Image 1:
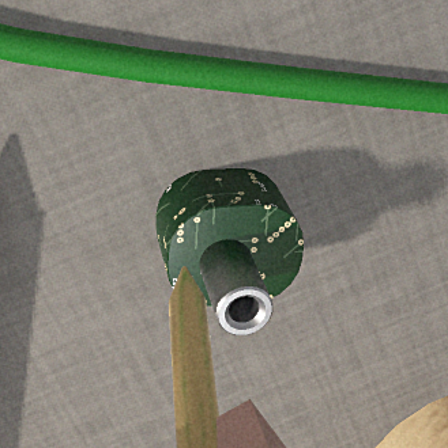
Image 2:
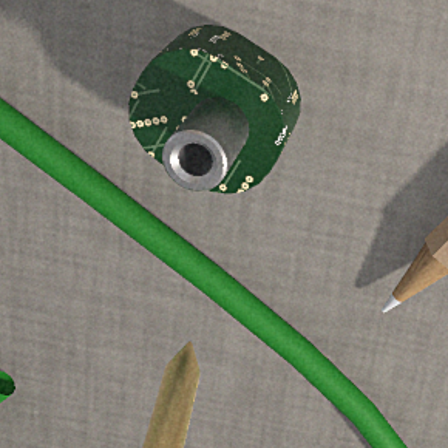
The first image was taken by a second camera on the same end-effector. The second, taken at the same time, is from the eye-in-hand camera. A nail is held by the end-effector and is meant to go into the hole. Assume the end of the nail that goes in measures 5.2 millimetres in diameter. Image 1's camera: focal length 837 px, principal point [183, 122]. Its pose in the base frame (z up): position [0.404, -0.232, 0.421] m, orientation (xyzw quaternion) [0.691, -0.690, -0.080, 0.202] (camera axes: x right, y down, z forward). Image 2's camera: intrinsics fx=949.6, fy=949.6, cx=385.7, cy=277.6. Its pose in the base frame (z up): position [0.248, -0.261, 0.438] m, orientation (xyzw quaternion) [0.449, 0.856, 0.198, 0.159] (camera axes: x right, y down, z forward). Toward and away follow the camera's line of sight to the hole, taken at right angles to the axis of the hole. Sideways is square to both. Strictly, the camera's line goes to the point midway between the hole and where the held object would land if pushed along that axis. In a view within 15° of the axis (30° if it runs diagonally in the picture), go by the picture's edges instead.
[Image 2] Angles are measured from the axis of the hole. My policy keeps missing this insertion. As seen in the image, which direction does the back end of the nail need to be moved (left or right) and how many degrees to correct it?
Left, 7 degrees
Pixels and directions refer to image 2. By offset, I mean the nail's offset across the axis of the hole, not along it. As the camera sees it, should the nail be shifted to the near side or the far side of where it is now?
the near side
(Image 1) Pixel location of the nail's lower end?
[184, 268]
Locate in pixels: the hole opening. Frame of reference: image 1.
[245, 312]
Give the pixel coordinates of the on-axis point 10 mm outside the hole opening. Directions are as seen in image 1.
[259, 349]
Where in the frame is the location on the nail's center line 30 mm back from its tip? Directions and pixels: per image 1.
[198, 429]
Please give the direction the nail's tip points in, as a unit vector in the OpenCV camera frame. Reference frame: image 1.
[-0.05, -0.46, 0.89]
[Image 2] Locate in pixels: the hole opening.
[193, 162]
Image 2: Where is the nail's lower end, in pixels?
[189, 343]
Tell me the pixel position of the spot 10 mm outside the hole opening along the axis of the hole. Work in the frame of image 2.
[175, 187]
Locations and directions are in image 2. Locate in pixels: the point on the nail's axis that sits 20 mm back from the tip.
[169, 424]
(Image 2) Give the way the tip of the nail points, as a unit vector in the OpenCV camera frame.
[-0.04, -0.49, 0.87]
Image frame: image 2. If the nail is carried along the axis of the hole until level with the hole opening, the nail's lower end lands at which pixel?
[213, 295]
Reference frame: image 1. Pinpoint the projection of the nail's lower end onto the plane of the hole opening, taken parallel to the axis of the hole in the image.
[169, 218]
